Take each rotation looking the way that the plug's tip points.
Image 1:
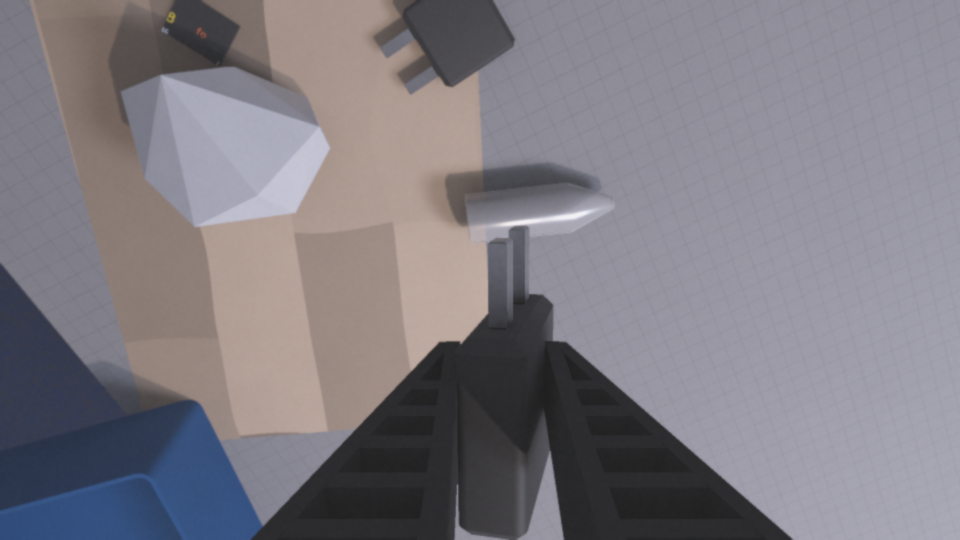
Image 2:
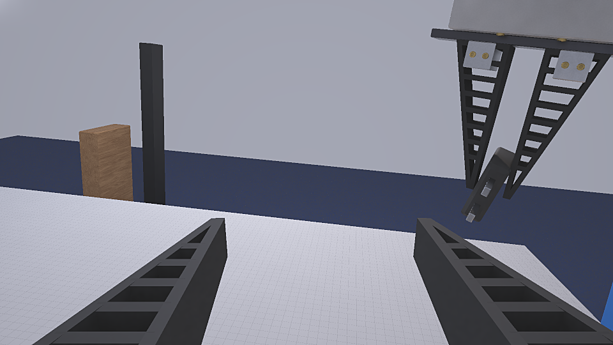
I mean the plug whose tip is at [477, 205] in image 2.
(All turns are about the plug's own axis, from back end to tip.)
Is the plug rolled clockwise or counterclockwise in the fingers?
counterclockwise
